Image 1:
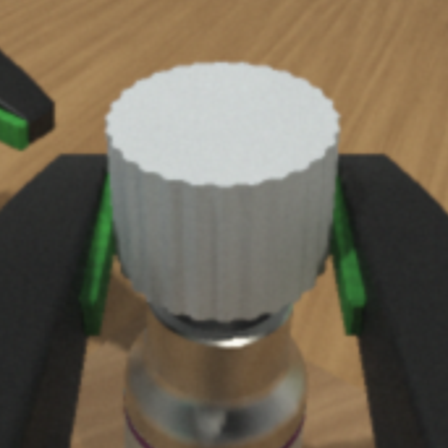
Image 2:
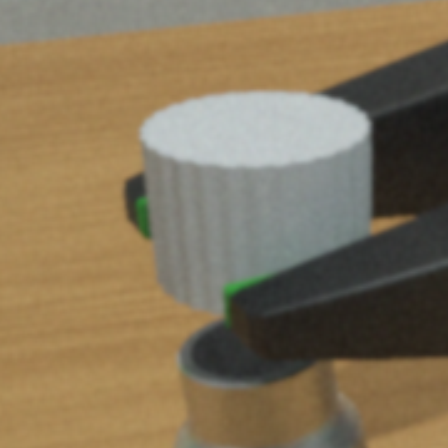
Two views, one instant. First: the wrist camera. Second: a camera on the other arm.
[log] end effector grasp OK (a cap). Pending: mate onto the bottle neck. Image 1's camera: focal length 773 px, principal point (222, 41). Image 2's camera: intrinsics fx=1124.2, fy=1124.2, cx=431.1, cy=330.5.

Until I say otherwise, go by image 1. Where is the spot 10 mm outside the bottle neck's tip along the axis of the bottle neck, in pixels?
(223, 229)
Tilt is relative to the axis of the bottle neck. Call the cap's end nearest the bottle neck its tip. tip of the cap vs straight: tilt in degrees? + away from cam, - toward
+4°
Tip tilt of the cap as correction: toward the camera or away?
As correction, the tip should be tilted 4° toward the camera.
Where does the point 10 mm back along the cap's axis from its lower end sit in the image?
(222, 178)
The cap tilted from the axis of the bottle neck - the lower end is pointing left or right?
right
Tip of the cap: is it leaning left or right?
Right.
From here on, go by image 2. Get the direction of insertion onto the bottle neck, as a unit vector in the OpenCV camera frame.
[0.06, 0.87, 0.49]
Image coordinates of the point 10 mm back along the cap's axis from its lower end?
(260, 196)
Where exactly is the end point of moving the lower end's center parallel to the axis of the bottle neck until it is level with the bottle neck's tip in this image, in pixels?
(275, 337)
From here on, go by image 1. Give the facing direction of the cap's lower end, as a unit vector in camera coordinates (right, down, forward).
[0.00, 0.90, 0.44]
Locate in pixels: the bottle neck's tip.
(220, 288)
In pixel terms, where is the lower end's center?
(222, 240)
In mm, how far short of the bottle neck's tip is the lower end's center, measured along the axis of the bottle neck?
10.6 mm
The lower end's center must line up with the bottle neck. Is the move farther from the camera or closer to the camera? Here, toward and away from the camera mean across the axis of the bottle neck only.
farther
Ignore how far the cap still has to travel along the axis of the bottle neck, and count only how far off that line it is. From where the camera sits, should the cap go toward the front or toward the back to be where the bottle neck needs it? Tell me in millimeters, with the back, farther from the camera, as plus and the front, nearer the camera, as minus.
+3.2 mm
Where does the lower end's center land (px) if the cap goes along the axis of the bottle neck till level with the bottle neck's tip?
(219, 304)
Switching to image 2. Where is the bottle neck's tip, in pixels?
(254, 344)
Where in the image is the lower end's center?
(265, 267)
